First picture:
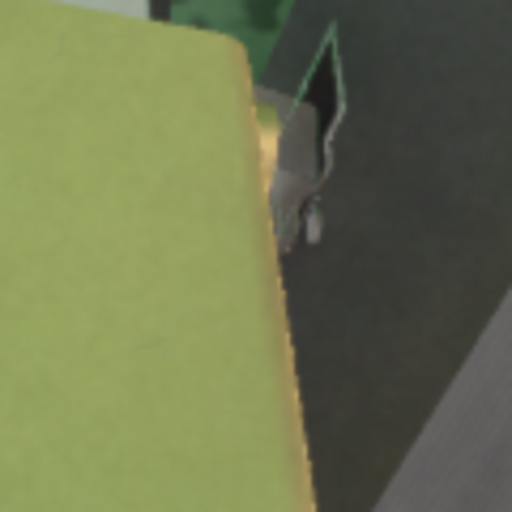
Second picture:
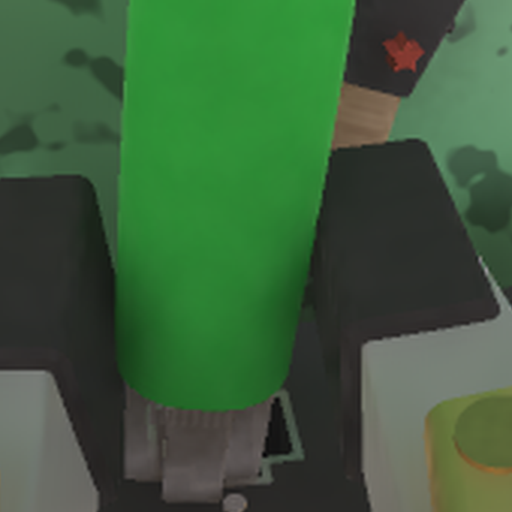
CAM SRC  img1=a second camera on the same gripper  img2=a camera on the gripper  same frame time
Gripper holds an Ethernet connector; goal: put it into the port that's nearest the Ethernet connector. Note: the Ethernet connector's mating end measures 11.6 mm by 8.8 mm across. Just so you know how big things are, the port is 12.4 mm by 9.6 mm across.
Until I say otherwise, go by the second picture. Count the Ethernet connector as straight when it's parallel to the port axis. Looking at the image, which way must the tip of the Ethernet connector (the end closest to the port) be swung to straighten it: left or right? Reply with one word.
right
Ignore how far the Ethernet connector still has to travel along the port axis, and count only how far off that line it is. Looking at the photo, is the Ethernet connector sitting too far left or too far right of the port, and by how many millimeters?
Too far left, 3.2 mm
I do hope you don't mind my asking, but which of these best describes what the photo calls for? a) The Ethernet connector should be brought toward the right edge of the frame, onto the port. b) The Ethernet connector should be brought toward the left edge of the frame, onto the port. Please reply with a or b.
a
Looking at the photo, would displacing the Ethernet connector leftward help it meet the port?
No
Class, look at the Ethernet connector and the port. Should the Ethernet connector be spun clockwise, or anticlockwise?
anticlockwise
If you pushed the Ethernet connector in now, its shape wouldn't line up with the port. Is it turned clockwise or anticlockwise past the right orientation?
It's turned clockwise past it.
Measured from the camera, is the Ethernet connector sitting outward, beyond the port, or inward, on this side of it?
Inward
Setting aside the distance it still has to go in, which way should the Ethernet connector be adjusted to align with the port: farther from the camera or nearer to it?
Farther
